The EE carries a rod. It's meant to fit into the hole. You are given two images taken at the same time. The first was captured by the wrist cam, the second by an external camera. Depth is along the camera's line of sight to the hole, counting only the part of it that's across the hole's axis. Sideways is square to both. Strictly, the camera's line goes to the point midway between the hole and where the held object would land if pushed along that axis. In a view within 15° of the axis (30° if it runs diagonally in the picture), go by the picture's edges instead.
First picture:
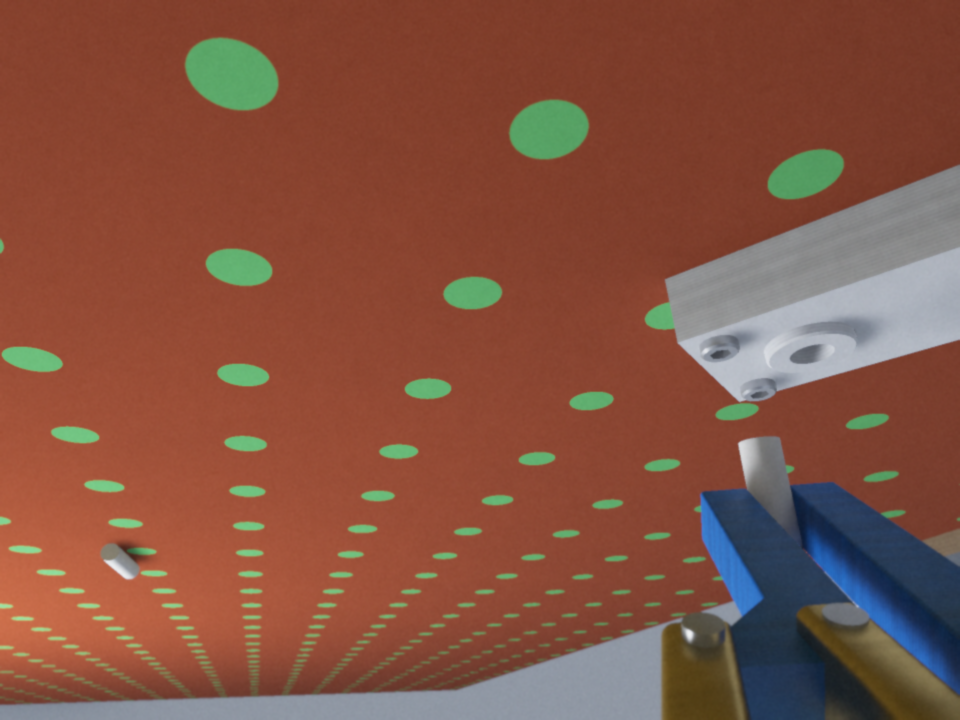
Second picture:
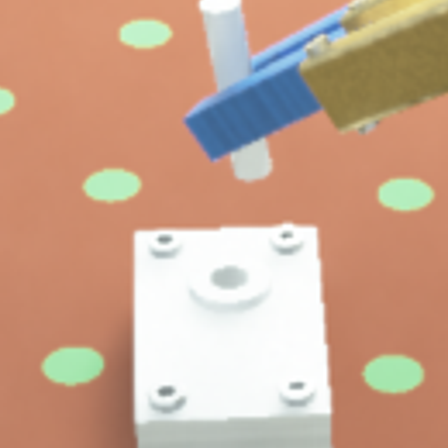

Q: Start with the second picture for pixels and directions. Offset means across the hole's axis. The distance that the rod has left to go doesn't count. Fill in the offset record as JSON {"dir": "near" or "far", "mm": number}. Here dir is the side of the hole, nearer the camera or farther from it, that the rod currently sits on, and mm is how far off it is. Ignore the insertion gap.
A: {"dir": "far", "mm": 11.3}
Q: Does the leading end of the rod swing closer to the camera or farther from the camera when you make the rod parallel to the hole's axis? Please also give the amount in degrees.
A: 4° farther
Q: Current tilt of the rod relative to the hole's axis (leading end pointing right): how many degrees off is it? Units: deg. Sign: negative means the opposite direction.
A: 7
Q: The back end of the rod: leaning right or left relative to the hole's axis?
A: Left
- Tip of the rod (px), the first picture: (759, 441)
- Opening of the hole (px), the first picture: (811, 354)
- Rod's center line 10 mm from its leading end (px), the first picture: (770, 499)
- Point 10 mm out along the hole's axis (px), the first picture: (826, 404)
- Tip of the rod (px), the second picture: (252, 170)
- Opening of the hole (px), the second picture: (229, 277)
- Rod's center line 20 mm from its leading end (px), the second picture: (233, 71)
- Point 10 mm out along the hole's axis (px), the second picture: (226, 232)
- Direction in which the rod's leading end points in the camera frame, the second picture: [0.07, 0.73, 0.68]
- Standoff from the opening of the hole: 15.4 mm
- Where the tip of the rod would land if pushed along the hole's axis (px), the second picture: (257, 240)
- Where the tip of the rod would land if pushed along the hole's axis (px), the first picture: (740, 363)
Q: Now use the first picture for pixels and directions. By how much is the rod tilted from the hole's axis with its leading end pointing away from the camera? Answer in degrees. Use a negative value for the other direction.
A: -7
